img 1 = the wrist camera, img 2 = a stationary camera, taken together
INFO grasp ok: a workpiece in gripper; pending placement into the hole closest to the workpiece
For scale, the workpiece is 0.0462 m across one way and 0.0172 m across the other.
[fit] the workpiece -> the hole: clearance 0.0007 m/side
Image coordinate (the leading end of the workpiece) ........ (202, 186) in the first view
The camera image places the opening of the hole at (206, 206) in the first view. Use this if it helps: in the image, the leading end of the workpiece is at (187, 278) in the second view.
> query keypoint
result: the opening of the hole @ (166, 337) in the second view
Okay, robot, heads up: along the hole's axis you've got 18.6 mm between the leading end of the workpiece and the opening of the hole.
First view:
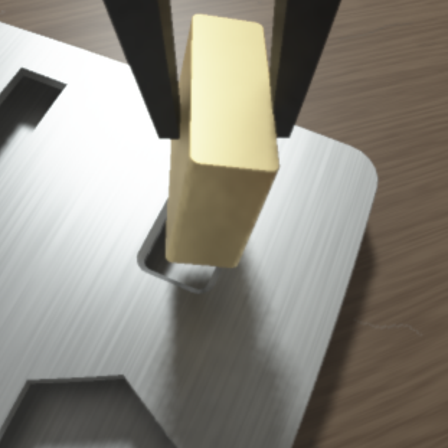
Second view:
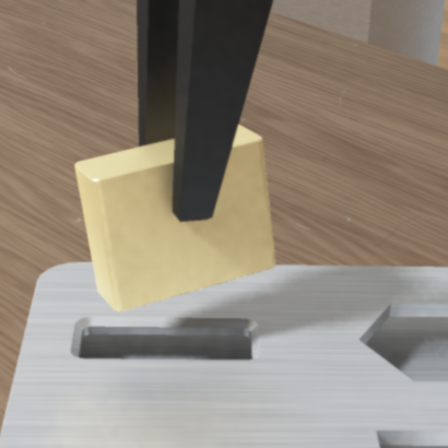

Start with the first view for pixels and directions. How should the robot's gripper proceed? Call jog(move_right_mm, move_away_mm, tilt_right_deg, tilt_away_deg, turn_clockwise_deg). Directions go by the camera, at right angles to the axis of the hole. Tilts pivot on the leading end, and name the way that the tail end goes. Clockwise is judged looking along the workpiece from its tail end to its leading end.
jog(1.8, 5.4, -6, -7, 22)

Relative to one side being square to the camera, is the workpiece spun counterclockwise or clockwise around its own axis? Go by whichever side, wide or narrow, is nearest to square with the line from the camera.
Counterclockwise

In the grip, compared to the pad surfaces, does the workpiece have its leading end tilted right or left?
Left
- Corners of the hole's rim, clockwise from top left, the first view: (208, 134), (265, 155), (204, 289), (140, 262)
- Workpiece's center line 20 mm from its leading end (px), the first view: (217, 133)
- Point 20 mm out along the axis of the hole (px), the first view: (211, 167)
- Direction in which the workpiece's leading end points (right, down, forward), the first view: [-0.18, 0.65, 0.74]
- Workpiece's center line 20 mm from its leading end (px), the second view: (177, 208)
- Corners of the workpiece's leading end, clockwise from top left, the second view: (96, 290), (252, 246), (278, 266), (116, 313)
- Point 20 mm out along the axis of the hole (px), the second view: (166, 273)
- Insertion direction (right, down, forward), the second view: [-0.04, 0.85, 0.52]
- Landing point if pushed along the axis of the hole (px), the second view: (187, 338)
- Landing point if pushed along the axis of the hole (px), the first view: (198, 221)
